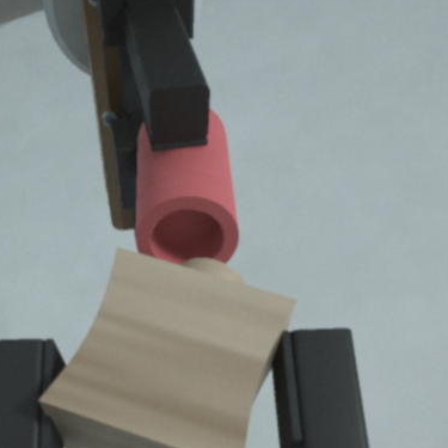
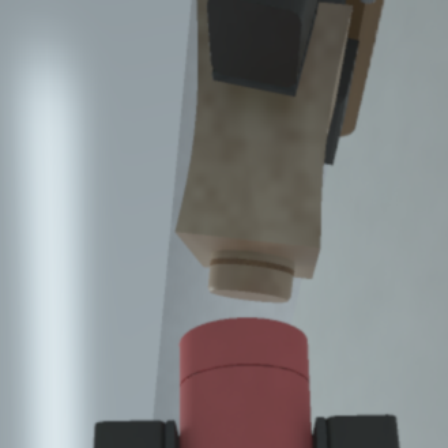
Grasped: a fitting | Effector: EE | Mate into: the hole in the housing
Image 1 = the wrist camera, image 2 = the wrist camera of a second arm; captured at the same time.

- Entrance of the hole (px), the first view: (187, 240)
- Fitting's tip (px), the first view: (212, 282)
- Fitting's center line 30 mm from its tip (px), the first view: (161, 407)
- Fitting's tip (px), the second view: (249, 296)
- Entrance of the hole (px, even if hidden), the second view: (243, 345)
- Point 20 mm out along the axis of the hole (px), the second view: (241, 241)
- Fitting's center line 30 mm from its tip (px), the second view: (268, 120)
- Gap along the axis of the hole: 11.7 mm
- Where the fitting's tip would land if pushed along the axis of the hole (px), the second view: (250, 356)
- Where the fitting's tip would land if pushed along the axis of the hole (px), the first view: (209, 244)
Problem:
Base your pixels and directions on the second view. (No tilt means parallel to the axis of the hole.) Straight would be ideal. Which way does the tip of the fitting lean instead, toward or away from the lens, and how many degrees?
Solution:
Away from the lens, 21°
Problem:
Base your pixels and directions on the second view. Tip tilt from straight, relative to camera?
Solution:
21° away from the camera.
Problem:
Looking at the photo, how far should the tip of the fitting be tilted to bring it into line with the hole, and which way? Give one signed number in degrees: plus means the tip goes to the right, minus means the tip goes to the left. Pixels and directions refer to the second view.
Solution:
8°
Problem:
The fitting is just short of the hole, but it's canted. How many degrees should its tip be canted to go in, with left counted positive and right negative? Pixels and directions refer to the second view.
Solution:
-8°
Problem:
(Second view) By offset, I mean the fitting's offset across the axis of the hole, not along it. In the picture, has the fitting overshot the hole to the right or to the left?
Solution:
It has overshot to the right.
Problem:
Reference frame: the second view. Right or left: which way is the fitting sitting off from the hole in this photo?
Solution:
right
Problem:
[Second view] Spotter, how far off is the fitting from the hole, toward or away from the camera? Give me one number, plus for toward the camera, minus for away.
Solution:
-4.8 mm
